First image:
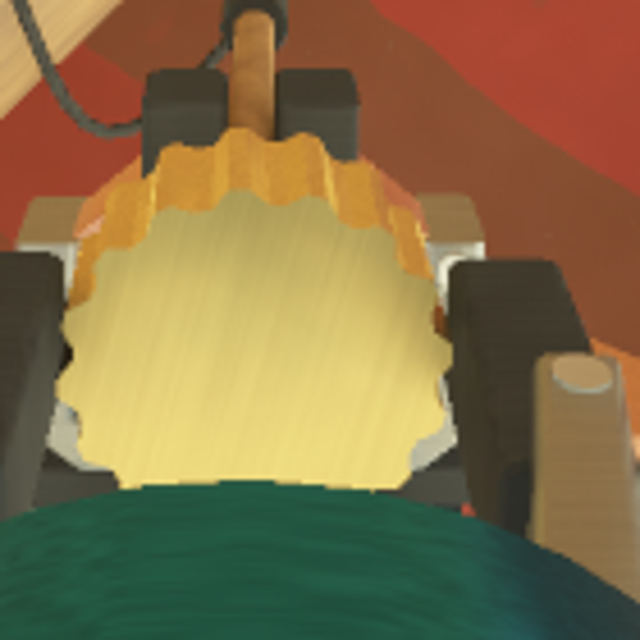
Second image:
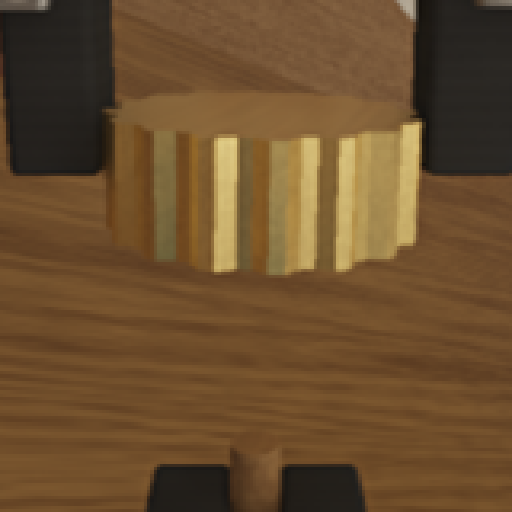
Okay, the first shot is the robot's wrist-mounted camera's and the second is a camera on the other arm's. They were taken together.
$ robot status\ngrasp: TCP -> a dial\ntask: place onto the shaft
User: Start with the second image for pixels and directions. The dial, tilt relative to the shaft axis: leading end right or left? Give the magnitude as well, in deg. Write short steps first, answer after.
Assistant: Leading end at (260, 225)
10 mm back along its center line: (262, 140)
If it were straight, that would be at (260, 140)
The difference has a component of 2.2 px right
At about 8.82 px/mm, that's 2.2 / 8.82 = 0.2 mm
Its tail end leans asin(0.2 / 10) = 1° that way, so its leading end points left
=> 1° left
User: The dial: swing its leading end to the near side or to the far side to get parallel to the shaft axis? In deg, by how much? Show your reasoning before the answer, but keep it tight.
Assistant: If it were straight, the dial would be seen about 74° from end-on
It's seen about 74° from end-on
Its tail end leans 74 - 74 = 0°
=> 0°
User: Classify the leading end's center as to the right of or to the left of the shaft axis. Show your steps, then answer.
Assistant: Leading end at (260, 225), shaft at (255, 442)
Gap along the axis ≈ 27.0 mm
Pushed straight on, it lands at (262, 437)
Its miss has a component of 6.8 px right
Scale that way ≈ 8.18 px/mm
Offset = 6.8 / 8.18 = 0.8 mm
=> Right
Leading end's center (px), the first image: (253, 294)
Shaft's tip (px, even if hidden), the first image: (249, 184)
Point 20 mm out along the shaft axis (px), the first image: (246, 270)
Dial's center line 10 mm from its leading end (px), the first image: (255, 351)
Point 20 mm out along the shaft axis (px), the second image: (254, 286)
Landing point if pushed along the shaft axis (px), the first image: (256, 174)
